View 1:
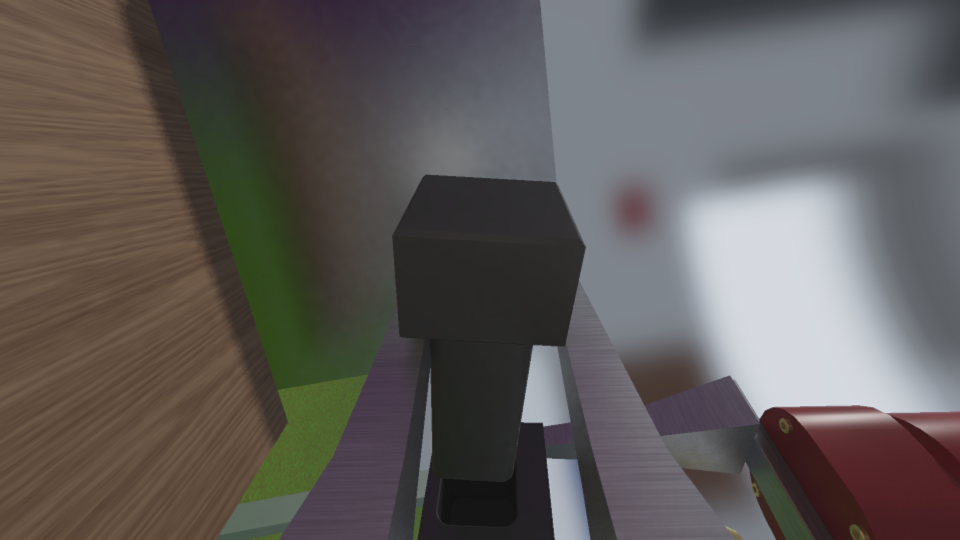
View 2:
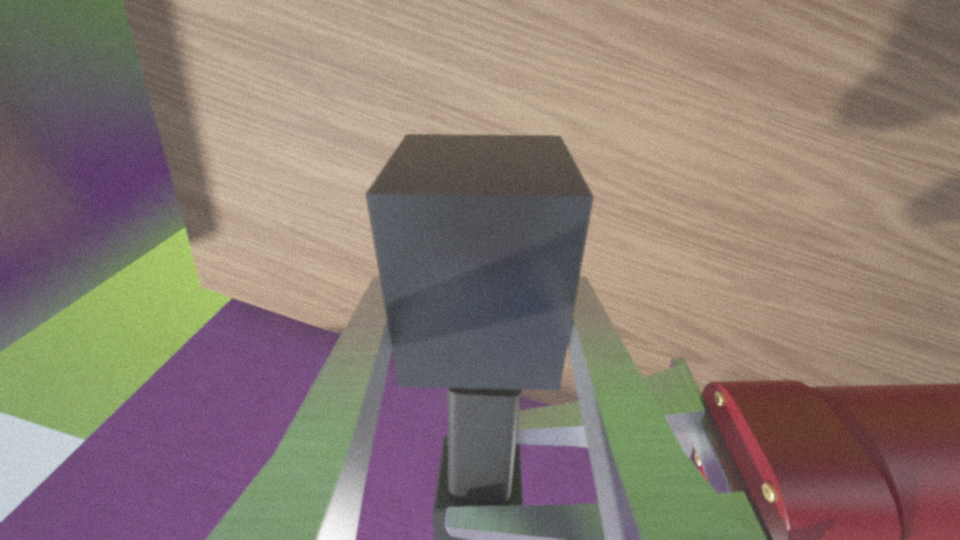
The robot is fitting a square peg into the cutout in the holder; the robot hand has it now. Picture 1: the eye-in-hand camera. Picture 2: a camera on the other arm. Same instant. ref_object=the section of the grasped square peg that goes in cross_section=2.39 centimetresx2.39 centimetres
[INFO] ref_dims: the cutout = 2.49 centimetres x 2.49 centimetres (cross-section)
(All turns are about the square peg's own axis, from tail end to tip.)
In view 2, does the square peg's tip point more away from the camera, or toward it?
toward

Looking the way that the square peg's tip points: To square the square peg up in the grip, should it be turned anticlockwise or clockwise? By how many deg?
anticlockwise, 1.3 degrees
